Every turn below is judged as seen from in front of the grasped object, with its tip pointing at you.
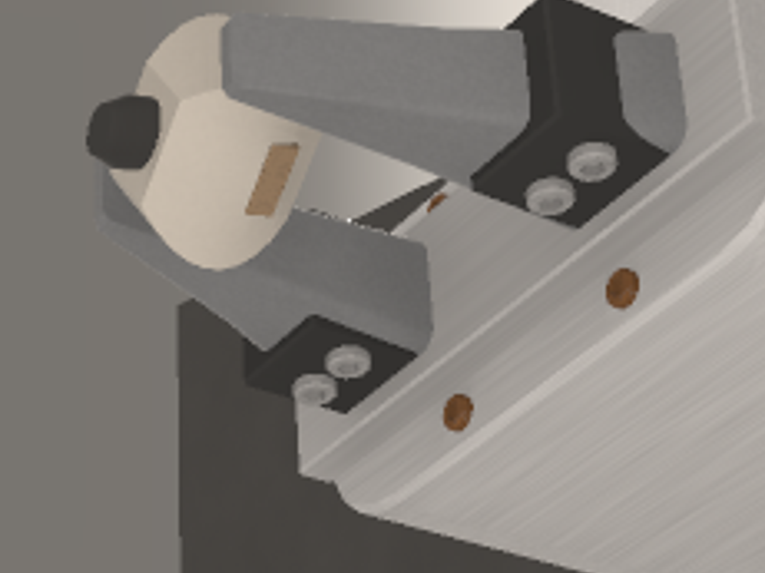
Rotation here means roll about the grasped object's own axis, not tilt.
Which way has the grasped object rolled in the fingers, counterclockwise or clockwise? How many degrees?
Counterclockwise, 29°
